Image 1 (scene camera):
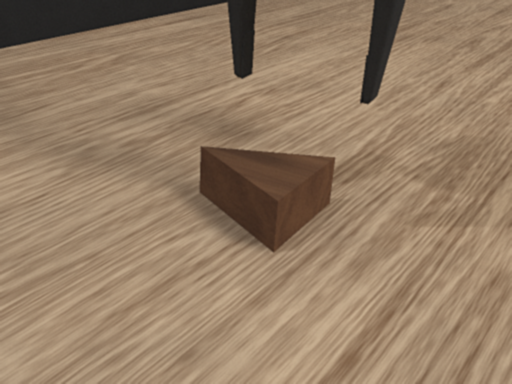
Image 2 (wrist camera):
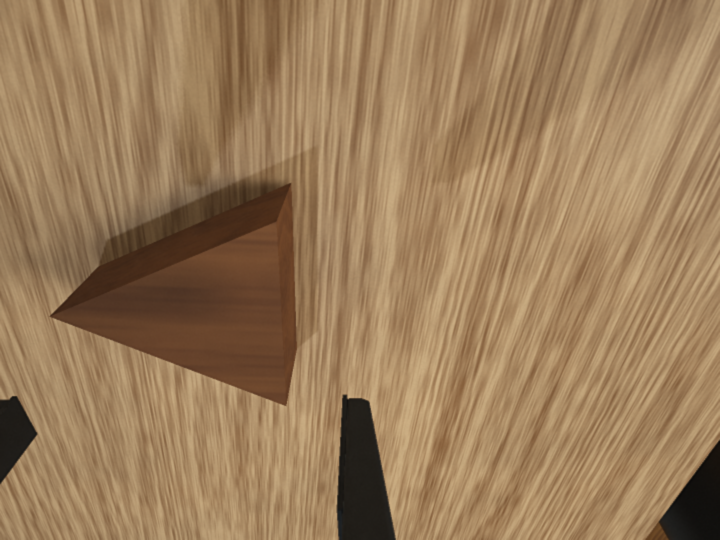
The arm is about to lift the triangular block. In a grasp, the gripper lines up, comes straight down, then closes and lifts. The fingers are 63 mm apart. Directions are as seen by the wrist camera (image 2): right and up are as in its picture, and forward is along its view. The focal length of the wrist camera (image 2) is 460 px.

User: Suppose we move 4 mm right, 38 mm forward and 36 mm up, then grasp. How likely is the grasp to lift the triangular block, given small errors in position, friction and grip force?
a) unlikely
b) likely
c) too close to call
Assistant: c

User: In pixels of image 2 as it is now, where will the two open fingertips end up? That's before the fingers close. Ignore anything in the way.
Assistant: [138, 246] and [360, 244]
